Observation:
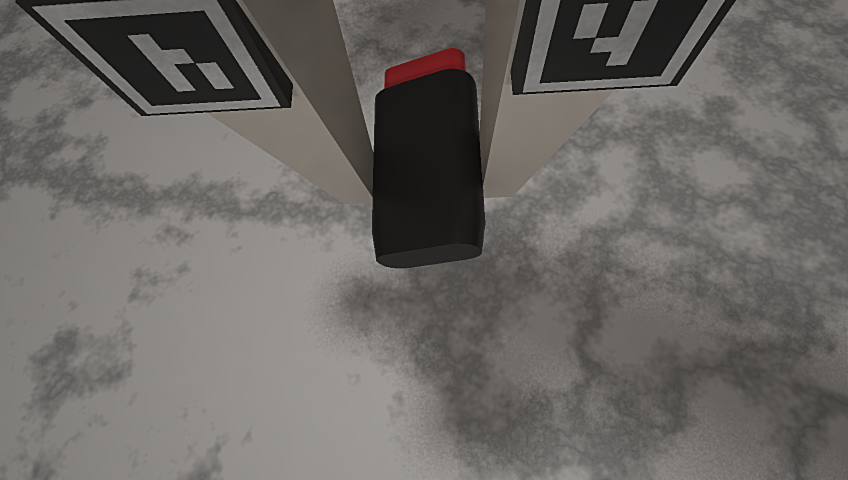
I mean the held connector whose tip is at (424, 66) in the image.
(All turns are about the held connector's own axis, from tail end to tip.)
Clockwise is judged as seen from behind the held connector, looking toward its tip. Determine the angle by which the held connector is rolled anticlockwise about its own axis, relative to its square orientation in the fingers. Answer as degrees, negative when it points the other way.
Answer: 20

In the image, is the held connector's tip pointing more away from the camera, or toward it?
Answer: away
